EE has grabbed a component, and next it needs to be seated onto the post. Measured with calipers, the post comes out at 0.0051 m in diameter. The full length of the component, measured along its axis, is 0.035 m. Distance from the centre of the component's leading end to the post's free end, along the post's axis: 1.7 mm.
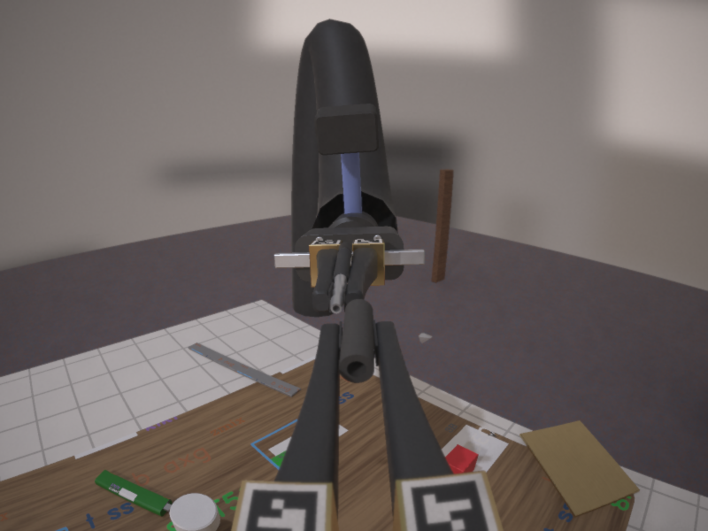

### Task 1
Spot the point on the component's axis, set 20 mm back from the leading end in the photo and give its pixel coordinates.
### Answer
[357, 341]

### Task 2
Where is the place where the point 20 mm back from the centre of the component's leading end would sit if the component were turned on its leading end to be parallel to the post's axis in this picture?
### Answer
[357, 341]

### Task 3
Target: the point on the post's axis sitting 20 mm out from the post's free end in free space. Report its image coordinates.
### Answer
[331, 338]

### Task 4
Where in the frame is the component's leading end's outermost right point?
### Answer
[373, 312]

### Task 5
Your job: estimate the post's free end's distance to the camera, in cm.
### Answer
14.2 cm

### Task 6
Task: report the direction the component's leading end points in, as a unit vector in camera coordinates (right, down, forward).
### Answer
[0.03, -0.36, 0.93]

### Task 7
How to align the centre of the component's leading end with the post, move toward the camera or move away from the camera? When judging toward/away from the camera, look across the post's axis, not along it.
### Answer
Away

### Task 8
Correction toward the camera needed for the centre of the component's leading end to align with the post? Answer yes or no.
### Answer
No

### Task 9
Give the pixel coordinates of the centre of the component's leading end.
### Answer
[359, 311]

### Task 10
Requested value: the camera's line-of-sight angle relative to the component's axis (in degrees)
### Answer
28

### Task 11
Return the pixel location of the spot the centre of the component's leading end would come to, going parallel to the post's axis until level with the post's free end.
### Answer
[359, 308]

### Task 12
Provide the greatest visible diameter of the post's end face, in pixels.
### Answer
11

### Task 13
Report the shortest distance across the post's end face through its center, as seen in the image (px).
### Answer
10

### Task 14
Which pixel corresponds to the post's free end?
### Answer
[336, 308]
